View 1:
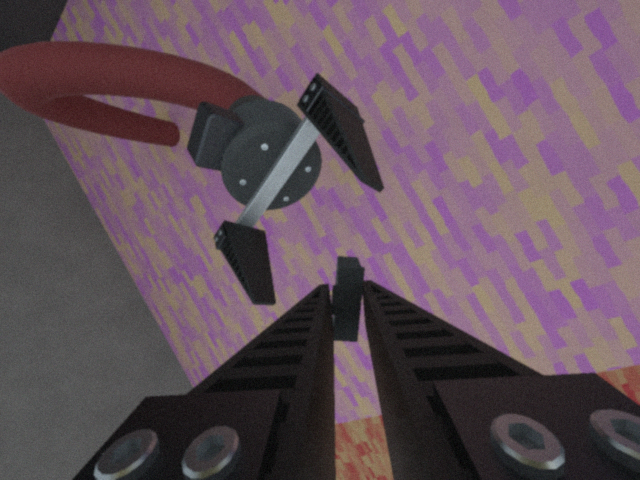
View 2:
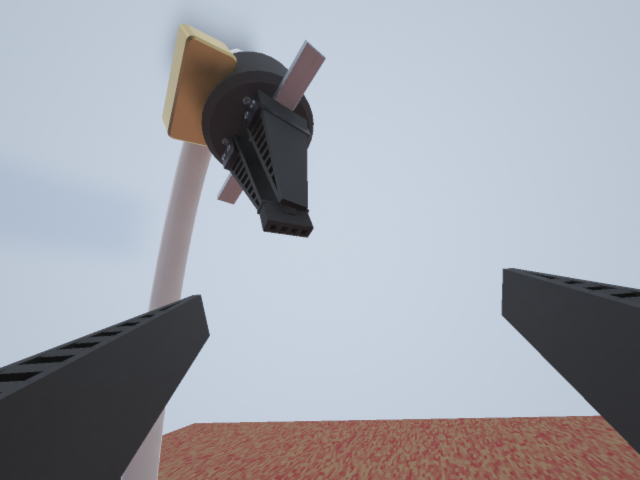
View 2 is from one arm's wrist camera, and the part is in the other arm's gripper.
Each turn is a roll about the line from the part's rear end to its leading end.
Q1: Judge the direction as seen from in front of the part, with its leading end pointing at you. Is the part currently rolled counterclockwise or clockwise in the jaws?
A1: counterclockwise

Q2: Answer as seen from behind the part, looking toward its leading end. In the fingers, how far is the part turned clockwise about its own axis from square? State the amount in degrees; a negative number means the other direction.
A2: 10
